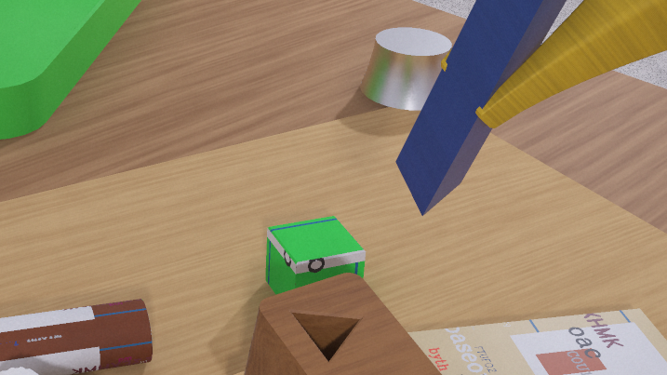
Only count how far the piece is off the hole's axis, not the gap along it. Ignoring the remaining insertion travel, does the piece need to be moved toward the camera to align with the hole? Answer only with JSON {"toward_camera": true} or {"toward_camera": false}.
{"toward_camera": true}

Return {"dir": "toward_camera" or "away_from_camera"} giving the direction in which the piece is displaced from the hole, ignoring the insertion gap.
{"dir": "away_from_camera"}

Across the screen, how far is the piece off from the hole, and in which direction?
14 mm to the right

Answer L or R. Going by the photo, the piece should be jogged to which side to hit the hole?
L

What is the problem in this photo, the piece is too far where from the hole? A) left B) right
B

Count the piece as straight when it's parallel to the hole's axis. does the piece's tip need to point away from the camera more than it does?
no

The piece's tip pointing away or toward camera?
away

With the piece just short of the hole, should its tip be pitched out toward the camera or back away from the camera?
Out toward the camera

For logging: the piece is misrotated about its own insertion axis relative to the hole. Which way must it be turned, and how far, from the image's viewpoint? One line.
counterclockwise 10 degrees

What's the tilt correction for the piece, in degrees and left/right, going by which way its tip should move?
7° right
